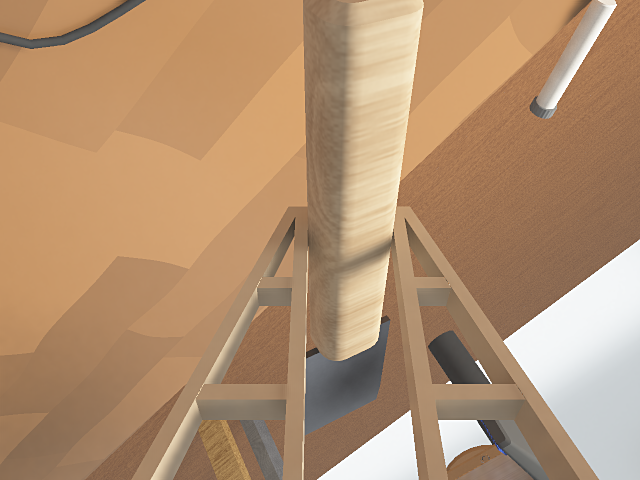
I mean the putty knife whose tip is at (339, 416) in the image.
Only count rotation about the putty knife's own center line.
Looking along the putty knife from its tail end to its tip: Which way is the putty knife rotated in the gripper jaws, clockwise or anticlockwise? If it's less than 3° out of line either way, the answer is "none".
Anticlockwise
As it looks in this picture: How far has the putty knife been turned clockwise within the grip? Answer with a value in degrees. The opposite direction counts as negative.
-28.1
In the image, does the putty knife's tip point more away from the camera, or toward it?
Away
